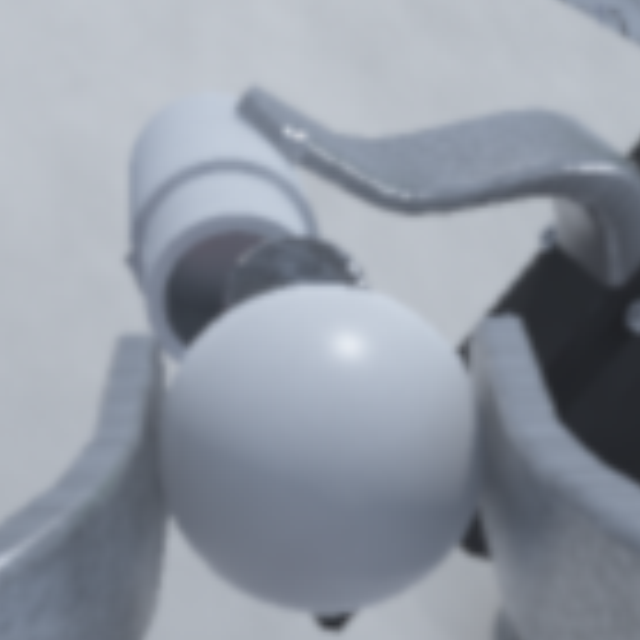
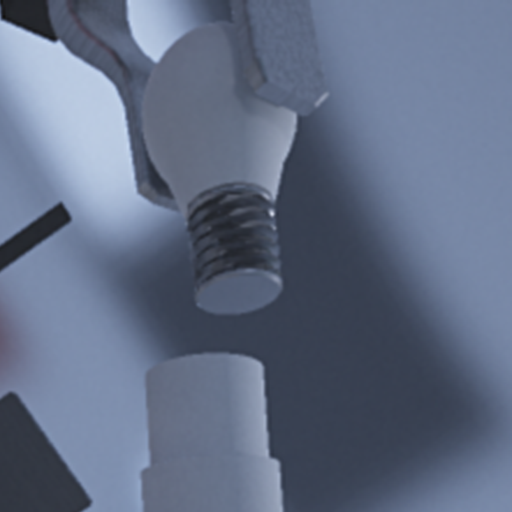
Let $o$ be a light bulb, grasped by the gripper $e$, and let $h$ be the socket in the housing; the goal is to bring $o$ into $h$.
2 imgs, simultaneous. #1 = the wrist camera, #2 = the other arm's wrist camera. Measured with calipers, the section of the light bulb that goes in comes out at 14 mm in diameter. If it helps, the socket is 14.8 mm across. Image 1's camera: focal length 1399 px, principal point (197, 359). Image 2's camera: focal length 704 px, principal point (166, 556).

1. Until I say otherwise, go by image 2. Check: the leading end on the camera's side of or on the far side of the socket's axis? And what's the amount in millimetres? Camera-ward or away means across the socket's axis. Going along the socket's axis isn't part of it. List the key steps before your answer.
Image 2: leading end at (238, 296), socket at (203, 374)
Image 1: leading end at (296, 301), socket at (235, 299)
Let g be the gap along the axis, d the offset away from image 2's camera, and s the offset to the right in image 2
s ≈ 6.2 mm
In image 2 it looks 11.2 mm out along the axis: 0.95 g - 0.31 d + 0.01 s = 11.2
In image 1 it looks 5.5 mm across the axis (right is positive): -0.66 d + 0.75 s = 5.5
Solving: g = 11.3 mm, d = -1.3 mm
Final answer: Camera's side, 1.3 mm
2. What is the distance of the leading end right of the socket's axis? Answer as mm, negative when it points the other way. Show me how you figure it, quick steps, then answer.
Leading end at (238, 296), socket at (203, 374)
Gap along the axis ≈ 11.3 mm
Pushed straight in, it lands at (243, 367)
Its miss has a component of 40.0 px right
Scale that way ≈ 6.5 px/mm
Offset = 40.0 / 6.5 = 6.2 mm
Final answer: 6.2
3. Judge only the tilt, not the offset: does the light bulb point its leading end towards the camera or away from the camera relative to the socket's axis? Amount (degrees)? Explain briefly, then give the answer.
Leading end at (238, 296)
30 mm back along its center line: (218, 115)
If it were straight, that would be at (226, 109)
The difference has a component of 4.1 px away from the camera
At about 4.33 px/mm, that's 4.1 / 4.33 = 0.9 mm
Its tail end leans asin(0.9 / 30) = 2° that way, so its leading end points towards the camera
Final answer: Towards, 2°
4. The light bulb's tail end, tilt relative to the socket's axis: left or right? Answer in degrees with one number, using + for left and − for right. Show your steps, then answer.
Leading end at (238, 296)
30 mm back along its center line: (218, 115)
If it were straight, that would be at (226, 109)
The difference has a component of 8.3 px left
At about 6.4 px/mm, that's 8.3 / 6.4 = 1.3 mm
Its tail end leans asin(1.3 / 30) = 2° that way, so its leading end points right
Final answer: 2
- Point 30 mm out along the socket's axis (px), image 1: (262, 429)
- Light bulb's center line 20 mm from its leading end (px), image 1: (311, 393)
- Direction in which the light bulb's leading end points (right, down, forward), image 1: [0.00, -0.41, 0.91]
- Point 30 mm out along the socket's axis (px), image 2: (192, 188)
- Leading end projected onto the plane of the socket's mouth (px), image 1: (283, 261)
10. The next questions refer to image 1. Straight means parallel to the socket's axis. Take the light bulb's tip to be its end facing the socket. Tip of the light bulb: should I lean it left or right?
Left.
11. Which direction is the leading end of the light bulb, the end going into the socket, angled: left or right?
right
